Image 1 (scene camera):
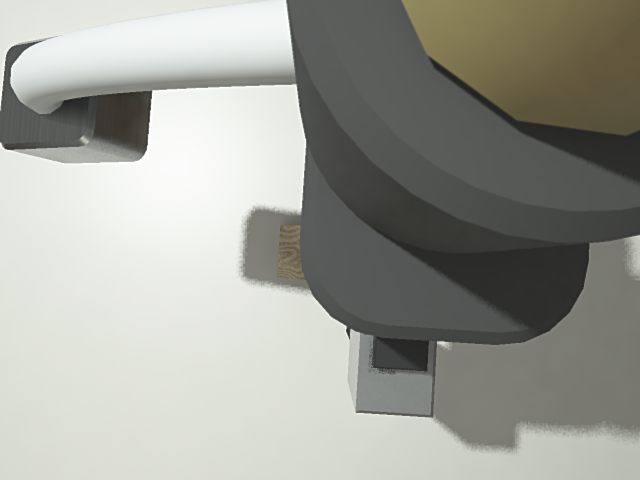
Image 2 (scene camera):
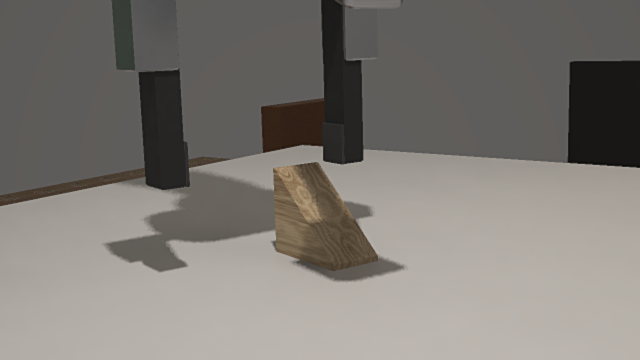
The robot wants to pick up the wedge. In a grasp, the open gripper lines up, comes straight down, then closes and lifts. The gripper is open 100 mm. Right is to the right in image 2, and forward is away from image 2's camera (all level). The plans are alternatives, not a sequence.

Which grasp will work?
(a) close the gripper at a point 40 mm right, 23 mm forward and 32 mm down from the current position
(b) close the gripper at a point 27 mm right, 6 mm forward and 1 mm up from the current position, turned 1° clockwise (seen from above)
(a)

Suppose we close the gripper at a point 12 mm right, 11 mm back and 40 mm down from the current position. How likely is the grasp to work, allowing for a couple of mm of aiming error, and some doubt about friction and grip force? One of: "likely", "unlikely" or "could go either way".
likely

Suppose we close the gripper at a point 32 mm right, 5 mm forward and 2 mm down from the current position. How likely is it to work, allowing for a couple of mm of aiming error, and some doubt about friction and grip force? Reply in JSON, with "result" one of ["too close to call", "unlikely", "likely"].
{"result": "unlikely"}
